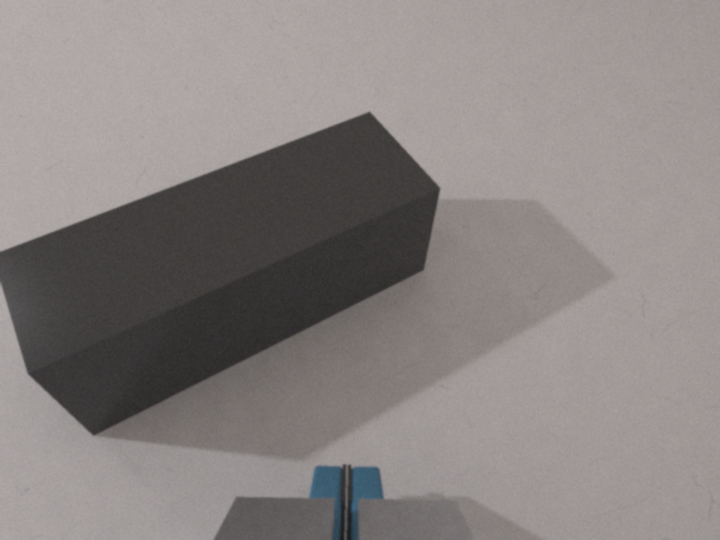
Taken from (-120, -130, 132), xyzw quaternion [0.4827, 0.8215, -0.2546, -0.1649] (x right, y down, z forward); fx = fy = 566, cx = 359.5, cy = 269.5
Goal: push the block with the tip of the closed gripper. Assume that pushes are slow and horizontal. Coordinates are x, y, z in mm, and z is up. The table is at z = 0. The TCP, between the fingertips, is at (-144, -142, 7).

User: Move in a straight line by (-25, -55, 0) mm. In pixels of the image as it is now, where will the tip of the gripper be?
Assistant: (207, 311)

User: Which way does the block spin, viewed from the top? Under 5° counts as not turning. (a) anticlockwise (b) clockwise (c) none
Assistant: b

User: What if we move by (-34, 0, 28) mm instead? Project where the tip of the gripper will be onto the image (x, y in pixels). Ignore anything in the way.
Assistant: (430, 322)

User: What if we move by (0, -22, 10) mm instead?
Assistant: (254, 448)

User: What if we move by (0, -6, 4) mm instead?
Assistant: (320, 496)
